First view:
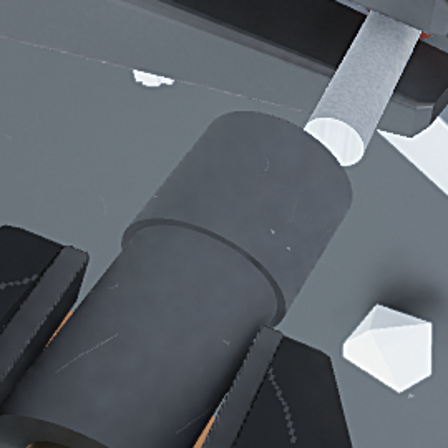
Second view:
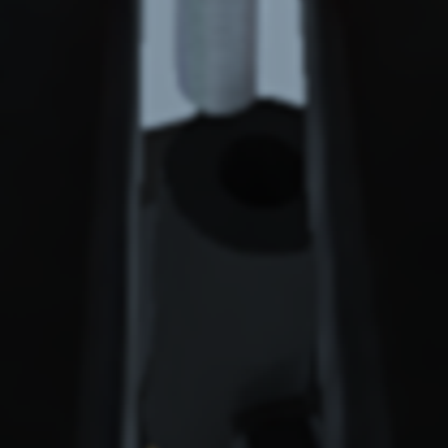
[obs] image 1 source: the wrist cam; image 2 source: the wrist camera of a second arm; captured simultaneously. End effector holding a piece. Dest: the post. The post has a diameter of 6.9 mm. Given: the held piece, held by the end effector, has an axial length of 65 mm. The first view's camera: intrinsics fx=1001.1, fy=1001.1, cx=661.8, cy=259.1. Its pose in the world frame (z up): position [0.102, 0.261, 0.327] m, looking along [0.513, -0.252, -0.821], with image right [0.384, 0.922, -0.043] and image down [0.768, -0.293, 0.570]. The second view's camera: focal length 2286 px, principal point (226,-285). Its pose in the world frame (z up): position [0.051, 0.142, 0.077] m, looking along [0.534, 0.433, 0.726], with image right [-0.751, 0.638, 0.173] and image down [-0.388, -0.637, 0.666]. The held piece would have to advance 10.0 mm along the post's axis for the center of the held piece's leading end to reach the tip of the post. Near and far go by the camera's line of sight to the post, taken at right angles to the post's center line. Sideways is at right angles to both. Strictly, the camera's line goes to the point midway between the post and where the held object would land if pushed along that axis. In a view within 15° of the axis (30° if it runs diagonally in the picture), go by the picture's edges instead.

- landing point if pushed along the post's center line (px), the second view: (263,103)
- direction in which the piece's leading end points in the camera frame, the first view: [0.21, -0.73, 0.65]
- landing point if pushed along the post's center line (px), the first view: (312,112)
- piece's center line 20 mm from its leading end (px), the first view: (179,314)
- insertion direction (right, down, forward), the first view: [0.09, -0.70, 0.71]
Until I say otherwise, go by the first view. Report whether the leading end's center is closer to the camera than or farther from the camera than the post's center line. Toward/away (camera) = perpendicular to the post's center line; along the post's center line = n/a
closer
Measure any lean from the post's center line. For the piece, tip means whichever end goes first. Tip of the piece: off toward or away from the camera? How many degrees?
Toward, 7°
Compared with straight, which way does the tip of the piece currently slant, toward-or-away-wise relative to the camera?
Toward the camera
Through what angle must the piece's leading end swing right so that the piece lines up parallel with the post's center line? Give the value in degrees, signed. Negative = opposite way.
-4
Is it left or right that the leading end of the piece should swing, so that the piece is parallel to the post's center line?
left
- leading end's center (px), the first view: (280,169)
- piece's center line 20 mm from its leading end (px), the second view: (237,312)
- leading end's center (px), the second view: (261,171)
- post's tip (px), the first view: (333,142)
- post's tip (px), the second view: (219,75)
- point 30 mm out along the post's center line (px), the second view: (219,264)
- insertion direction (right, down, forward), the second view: [0.00, -0.67, -0.74]
